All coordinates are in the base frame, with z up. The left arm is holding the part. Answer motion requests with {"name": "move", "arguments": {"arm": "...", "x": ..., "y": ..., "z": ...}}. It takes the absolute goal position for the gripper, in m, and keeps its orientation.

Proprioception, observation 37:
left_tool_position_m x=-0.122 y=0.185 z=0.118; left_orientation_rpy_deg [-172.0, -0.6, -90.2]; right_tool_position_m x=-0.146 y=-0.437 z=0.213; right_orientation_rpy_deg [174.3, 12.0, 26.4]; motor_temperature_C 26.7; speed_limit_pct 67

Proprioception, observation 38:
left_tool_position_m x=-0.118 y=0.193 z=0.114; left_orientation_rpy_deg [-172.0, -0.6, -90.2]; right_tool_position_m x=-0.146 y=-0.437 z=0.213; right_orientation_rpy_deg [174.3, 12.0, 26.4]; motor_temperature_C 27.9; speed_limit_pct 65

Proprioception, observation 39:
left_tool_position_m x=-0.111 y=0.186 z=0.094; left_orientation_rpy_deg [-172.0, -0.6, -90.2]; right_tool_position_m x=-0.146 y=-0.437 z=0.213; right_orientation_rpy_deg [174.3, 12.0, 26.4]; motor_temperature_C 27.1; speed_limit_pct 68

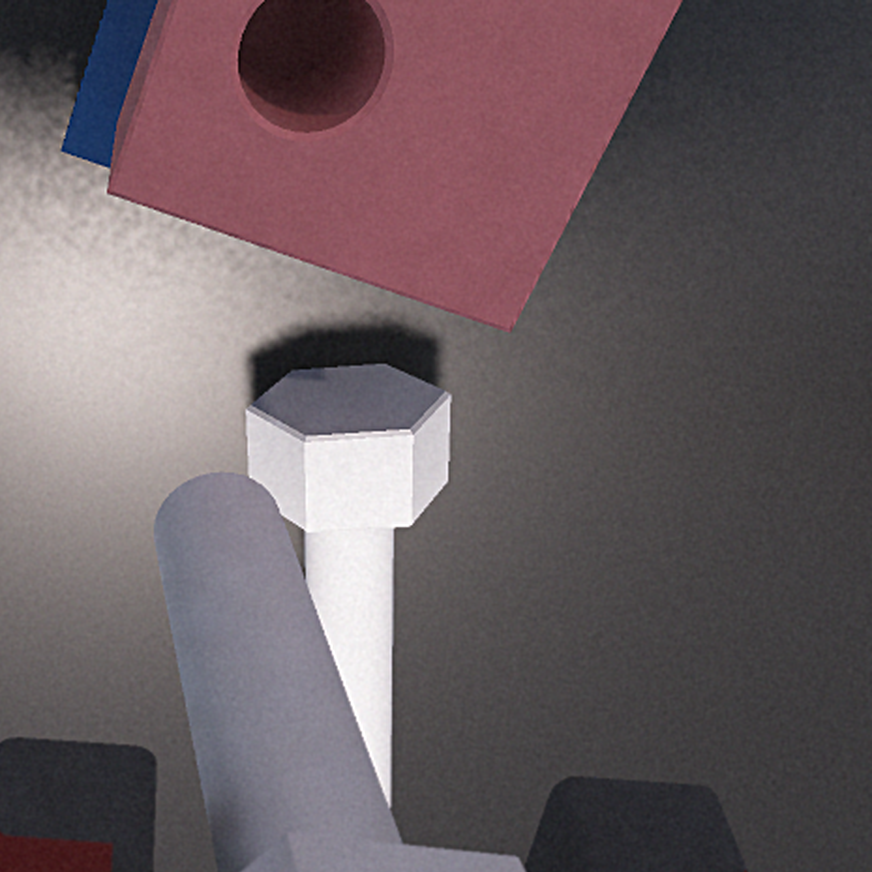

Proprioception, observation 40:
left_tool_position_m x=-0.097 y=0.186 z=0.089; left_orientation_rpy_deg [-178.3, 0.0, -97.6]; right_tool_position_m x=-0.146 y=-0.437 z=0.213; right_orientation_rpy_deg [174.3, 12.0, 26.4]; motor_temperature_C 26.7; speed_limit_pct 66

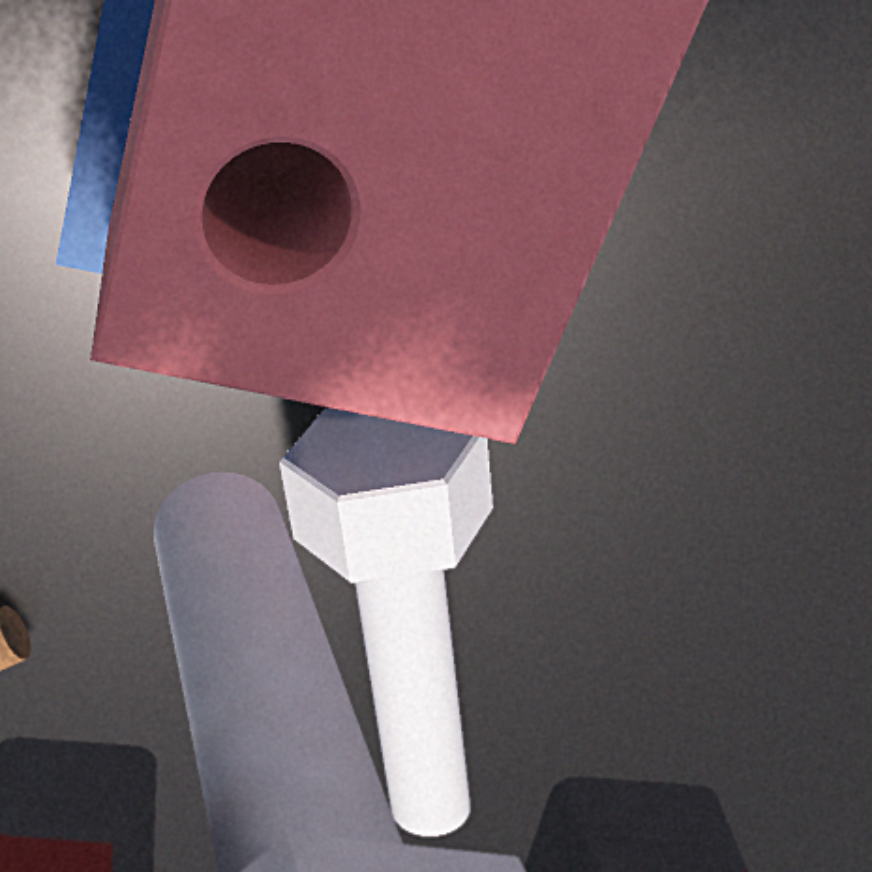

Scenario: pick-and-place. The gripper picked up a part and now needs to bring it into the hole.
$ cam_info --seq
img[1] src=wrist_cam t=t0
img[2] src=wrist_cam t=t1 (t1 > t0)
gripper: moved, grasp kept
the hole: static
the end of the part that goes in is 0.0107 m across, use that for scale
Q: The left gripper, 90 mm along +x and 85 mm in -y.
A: {"name": "move", "arguments": {"arm": "left", "x": -0.007, "y": 0.101, "z": 0.089}}
